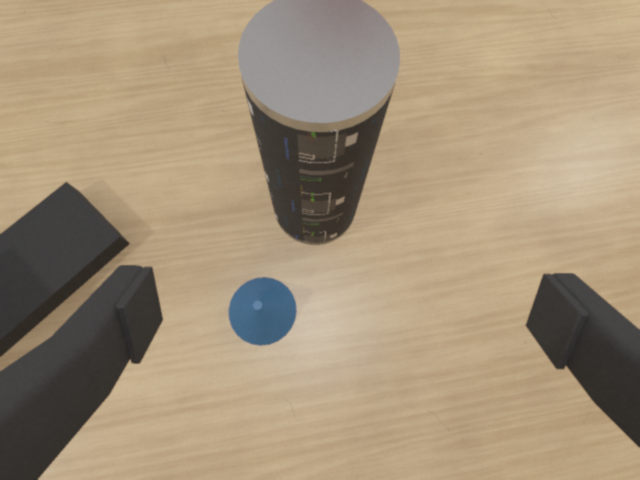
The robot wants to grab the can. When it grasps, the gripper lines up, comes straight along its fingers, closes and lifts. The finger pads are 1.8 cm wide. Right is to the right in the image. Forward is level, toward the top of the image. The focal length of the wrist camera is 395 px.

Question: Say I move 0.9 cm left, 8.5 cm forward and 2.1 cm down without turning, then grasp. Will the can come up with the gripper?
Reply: Yes

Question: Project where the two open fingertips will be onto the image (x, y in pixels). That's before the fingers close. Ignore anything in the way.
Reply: (181, 85) and (449, 92)
